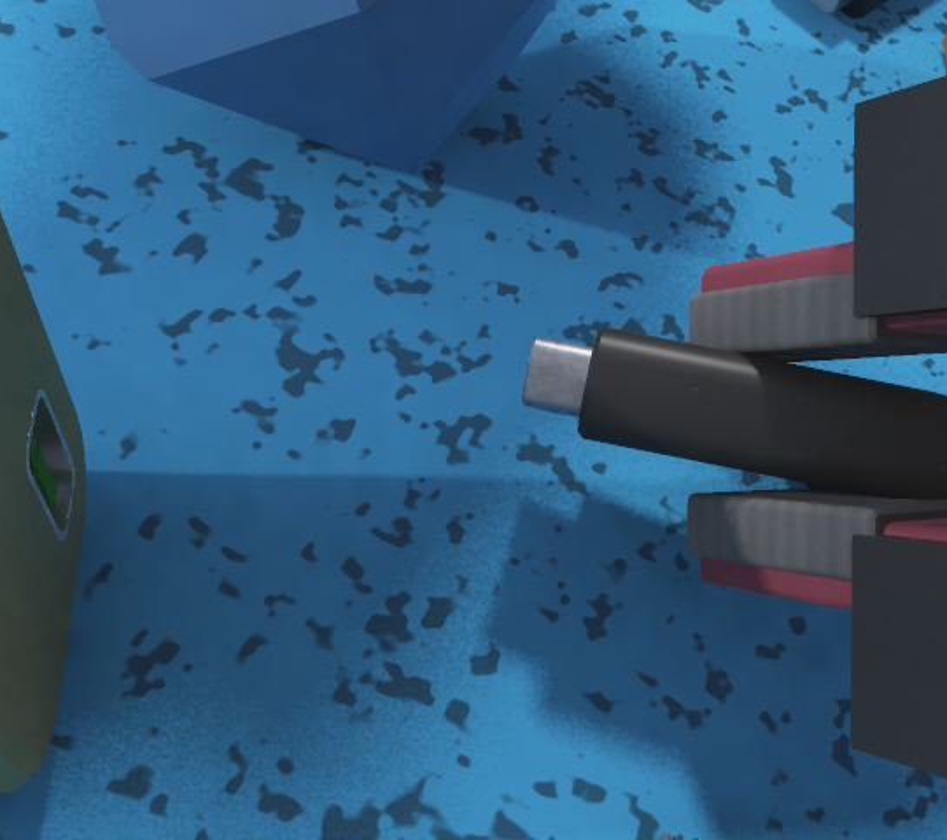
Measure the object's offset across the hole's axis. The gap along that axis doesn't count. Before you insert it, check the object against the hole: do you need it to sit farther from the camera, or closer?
Closer

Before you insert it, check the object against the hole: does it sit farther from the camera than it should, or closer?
Farther

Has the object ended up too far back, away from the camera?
Yes

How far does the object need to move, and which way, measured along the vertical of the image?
9.3 mm toward the bottom

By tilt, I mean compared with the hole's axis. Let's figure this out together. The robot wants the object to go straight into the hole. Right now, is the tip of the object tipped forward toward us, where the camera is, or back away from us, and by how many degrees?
Back away from us, 17 degrees.

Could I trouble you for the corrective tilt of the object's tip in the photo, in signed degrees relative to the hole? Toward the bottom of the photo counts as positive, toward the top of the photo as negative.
+11°
